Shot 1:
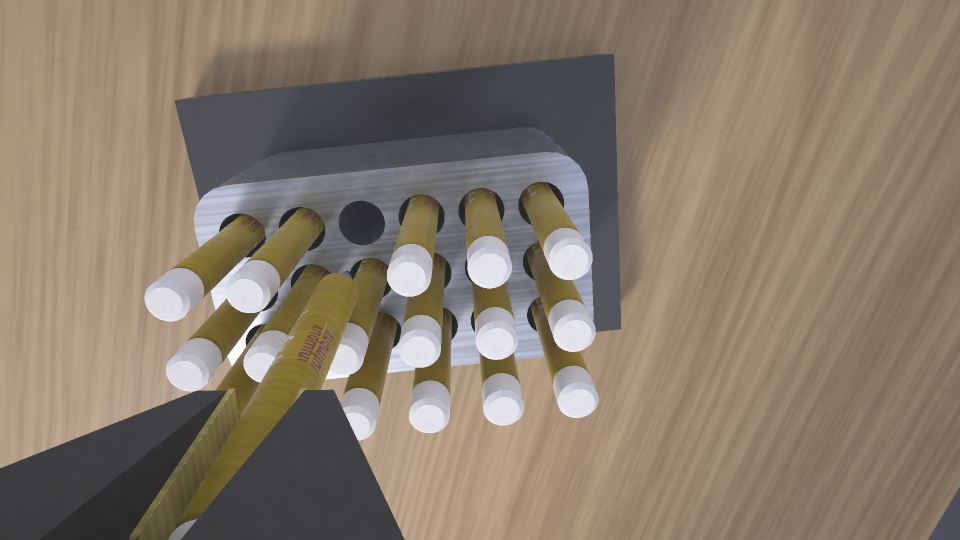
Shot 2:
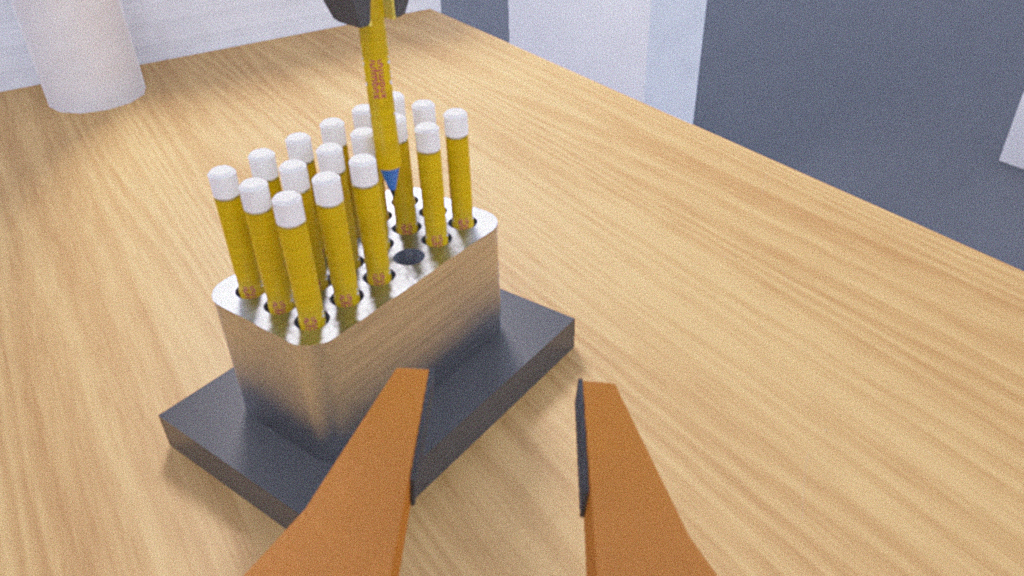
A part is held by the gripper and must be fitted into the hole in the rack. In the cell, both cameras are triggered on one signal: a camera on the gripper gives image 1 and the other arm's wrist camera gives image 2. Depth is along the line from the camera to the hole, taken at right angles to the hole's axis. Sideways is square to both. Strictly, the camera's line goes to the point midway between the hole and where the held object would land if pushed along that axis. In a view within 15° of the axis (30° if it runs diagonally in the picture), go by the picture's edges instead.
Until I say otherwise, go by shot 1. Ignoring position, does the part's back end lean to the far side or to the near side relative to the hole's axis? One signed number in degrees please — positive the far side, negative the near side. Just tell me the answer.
0
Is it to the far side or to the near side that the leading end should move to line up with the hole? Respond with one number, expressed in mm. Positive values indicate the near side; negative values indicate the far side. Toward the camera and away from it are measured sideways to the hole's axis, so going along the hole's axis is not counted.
4
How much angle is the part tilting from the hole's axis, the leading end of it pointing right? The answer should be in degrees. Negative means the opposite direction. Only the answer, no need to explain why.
0
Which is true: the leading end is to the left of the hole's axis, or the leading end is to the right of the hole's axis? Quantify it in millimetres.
right, 2 mm
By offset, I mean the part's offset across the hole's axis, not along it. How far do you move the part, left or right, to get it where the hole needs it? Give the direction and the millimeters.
2 mm left
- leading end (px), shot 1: (347, 272)
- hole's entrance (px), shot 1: (361, 223)
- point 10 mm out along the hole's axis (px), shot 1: (355, 234)
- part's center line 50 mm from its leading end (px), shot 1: (290, 389)
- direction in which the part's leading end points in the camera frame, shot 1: [-0.03, -0.33, 0.94]
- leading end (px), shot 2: (393, 196)
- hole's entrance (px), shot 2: (409, 256)
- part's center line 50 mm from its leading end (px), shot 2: (374, 50)
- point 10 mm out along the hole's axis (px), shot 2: (406, 232)
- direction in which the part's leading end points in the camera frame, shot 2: [0.03, 0.82, 0.57]
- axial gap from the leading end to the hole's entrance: 22 mm
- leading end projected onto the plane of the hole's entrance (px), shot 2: (400, 251)
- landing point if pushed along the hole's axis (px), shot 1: (362, 242)
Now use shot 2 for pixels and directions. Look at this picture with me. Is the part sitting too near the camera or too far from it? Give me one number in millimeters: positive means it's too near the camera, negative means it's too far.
-4 mm
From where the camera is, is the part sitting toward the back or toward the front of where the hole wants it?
back
